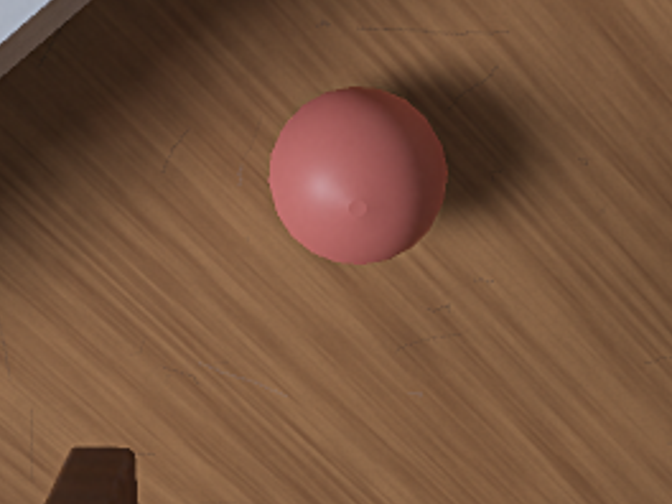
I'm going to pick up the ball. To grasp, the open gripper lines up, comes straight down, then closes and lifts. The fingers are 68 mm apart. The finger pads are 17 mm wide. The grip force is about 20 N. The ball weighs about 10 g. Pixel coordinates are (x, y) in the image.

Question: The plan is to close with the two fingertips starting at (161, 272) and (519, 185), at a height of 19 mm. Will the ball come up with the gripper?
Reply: Yes.
